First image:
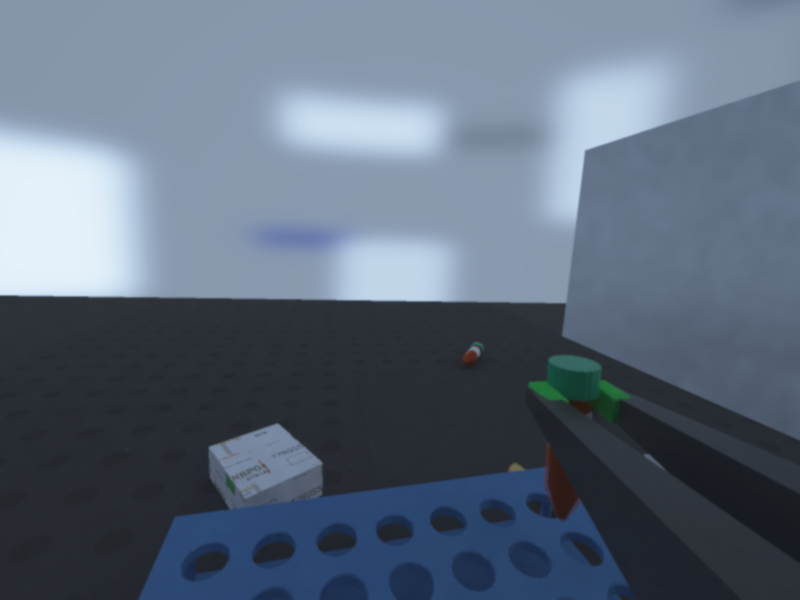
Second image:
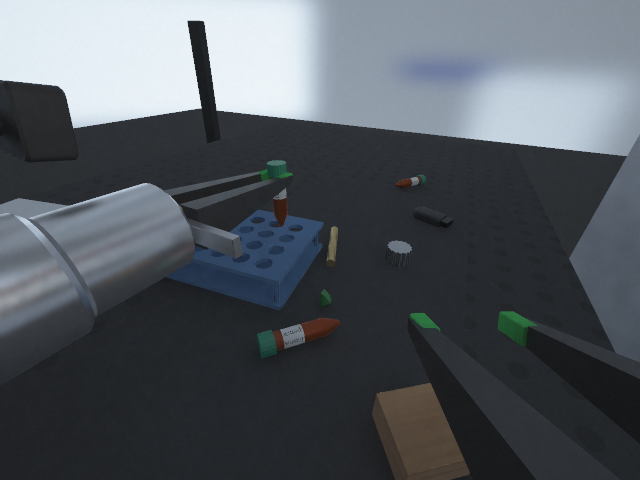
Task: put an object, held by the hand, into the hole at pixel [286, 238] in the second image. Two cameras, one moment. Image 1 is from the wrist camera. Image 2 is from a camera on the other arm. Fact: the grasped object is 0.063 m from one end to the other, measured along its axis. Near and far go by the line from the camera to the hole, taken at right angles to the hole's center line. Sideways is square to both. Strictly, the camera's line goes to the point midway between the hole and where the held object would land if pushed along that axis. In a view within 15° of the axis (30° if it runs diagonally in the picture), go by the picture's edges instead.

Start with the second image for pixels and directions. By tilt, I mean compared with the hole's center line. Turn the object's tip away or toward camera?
away
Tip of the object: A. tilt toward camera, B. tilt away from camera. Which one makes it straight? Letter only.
B
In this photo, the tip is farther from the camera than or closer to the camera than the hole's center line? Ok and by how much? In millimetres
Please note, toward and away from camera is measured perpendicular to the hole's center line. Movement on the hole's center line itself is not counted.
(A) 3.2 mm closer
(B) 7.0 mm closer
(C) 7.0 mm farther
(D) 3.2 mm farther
C
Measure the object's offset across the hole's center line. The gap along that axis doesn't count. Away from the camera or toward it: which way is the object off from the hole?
away
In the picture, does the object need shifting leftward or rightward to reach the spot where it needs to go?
It needs shifting rightward.
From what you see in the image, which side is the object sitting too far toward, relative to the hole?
The left
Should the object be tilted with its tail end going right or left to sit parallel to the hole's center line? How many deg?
2° right
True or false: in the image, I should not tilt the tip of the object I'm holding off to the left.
False
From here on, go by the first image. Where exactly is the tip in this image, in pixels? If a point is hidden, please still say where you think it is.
(561, 518)
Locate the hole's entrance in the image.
(581, 547)
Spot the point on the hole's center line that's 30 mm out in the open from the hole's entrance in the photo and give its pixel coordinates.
(591, 476)
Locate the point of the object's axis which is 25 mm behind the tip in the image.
(566, 459)
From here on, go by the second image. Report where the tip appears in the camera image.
(281, 226)
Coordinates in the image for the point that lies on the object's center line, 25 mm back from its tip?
(279, 202)
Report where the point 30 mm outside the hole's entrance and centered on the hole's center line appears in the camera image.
(285, 210)
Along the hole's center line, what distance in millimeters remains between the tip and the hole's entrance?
9.7 mm
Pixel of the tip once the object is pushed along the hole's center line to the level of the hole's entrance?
(282, 234)
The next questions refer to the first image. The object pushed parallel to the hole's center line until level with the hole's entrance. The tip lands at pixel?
(558, 540)
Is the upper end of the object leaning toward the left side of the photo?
Yes
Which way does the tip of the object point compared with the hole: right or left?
Right
